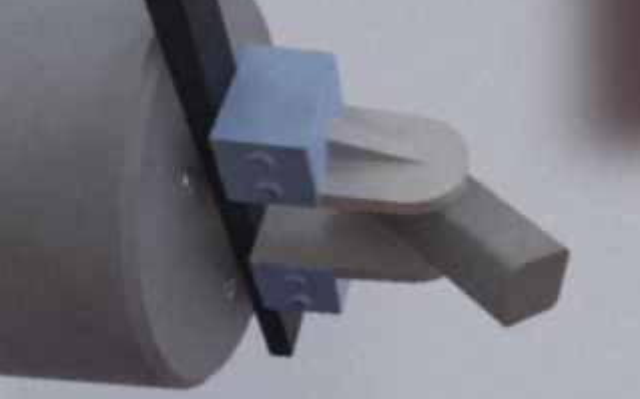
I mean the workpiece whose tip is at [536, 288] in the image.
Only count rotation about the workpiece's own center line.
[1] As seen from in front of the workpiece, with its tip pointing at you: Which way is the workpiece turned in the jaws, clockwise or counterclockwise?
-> Clockwise
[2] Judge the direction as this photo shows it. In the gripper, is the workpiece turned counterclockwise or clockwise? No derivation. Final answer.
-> Clockwise
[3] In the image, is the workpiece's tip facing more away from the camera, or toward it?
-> Toward
